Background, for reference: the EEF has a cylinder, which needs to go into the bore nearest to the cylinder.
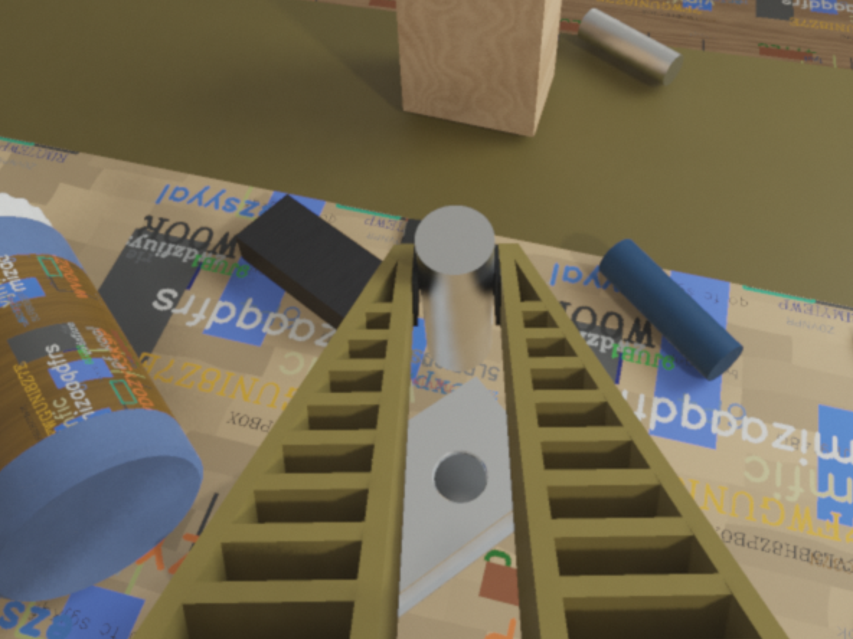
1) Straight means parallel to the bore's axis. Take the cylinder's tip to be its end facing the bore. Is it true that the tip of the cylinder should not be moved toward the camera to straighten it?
No
